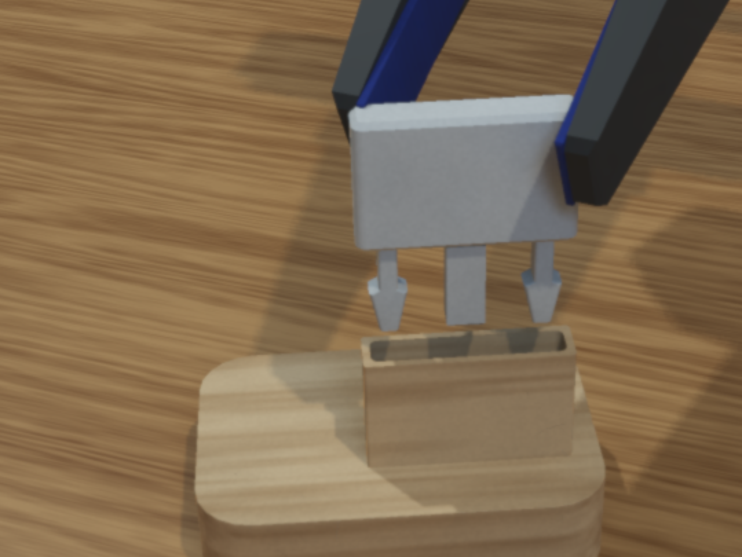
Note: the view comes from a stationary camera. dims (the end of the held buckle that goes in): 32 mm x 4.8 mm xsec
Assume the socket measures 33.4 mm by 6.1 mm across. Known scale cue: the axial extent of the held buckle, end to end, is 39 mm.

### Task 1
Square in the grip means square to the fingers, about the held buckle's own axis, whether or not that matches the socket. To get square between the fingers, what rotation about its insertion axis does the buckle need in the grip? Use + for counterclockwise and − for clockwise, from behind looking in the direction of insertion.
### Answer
-28.8°
